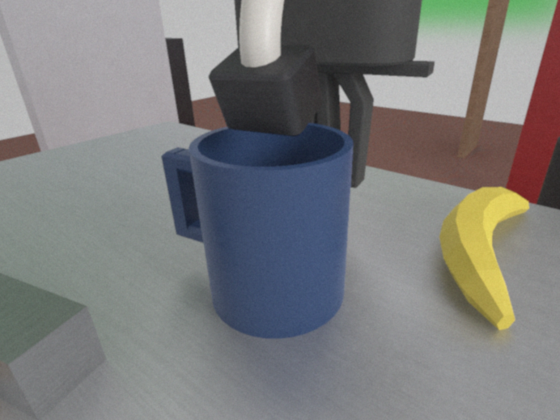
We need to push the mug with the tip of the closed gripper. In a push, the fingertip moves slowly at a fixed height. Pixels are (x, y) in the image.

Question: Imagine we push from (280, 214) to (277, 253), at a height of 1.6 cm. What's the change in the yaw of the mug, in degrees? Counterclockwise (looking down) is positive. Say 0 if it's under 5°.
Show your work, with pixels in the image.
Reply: In the image, it goes mostly down.
The center of mass is at (264, 229). Projected to the push's height, it's at (266, 261).
The push's line passes right of the center of mass.
Pushing down, right of the center of mass, turns it clockwise.
Answer: -32
